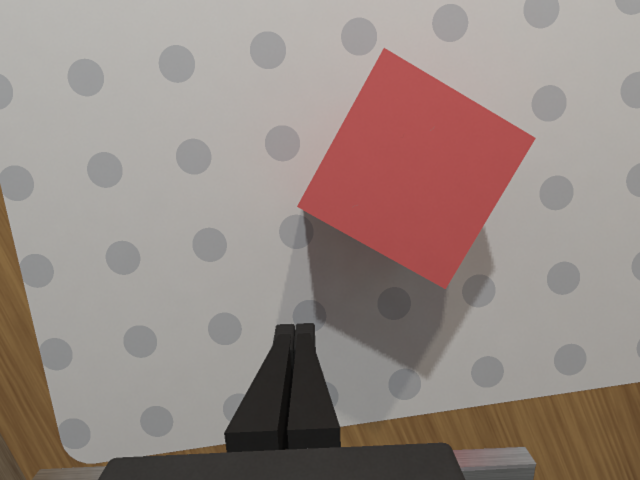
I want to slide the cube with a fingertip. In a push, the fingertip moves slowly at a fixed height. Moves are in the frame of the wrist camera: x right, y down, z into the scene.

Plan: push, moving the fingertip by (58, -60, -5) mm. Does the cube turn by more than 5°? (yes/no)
yes
